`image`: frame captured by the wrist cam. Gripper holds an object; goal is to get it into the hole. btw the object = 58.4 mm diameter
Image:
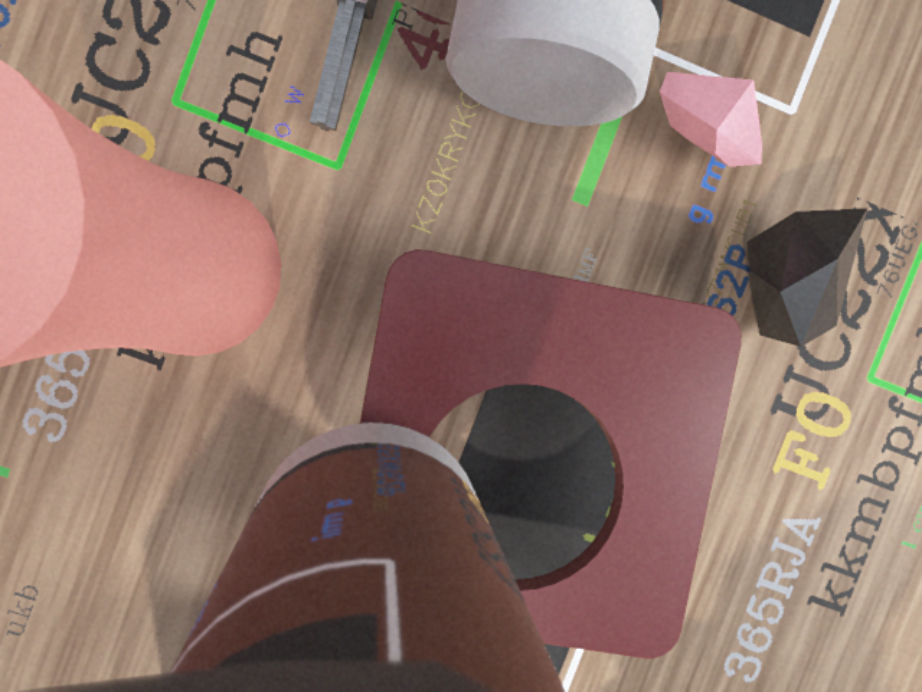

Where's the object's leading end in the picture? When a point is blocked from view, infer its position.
(370, 528)

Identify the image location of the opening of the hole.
(520, 488)

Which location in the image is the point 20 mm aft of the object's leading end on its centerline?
(369, 566)

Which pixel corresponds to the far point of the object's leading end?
(382, 621)

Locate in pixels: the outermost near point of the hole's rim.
(509, 384)

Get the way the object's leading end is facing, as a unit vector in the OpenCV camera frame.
[-0.15, -0.13, 0.98]

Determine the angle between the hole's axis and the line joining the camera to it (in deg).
20

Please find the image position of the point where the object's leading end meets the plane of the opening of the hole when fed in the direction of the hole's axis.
(373, 515)

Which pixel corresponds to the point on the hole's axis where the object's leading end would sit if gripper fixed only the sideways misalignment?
(526, 499)

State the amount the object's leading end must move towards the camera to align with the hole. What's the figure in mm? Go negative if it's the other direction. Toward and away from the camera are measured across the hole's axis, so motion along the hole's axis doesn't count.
+2.3

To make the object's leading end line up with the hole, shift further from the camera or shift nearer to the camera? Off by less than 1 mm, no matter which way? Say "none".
nearer

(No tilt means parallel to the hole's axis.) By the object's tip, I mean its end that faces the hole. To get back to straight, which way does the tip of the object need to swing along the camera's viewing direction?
Away from the camera

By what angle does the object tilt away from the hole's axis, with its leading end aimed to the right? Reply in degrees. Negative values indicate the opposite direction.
-5

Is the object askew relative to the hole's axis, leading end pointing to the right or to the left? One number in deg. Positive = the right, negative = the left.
-5

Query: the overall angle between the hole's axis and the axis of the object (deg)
7
